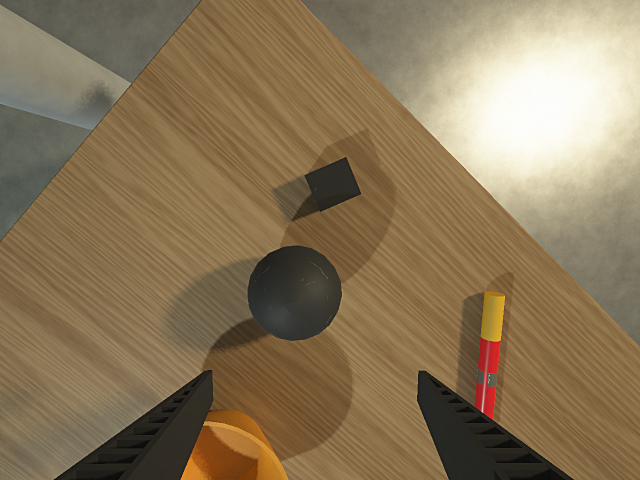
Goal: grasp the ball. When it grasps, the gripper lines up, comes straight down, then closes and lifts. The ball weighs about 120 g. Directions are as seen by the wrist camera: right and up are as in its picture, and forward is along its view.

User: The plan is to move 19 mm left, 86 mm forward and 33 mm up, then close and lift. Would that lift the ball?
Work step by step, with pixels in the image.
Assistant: Open fingertips: [223, 293] and [360, 294]
Their height above the table: 44 mm
Way in: clear.
The fingers overlap it by 28 mm from their tips.
Width at the pads: 70 mm
Once gripped, the pads press on it about 10° from head-on.
Weight: about 120 g
Center of mass: [294, 292], 1 mm horizontally from the middle of where it's gripped
The pads can hold that.
Answer: Yes.

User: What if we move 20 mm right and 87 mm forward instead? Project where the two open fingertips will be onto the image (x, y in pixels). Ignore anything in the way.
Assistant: [275, 336] and [411, 337]

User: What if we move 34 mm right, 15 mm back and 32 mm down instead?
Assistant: [277, 469] and [500, 468]

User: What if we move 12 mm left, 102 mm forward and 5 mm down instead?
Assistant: [237, 337] and [366, 338]

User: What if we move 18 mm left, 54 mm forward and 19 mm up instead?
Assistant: [211, 322] and [367, 323]
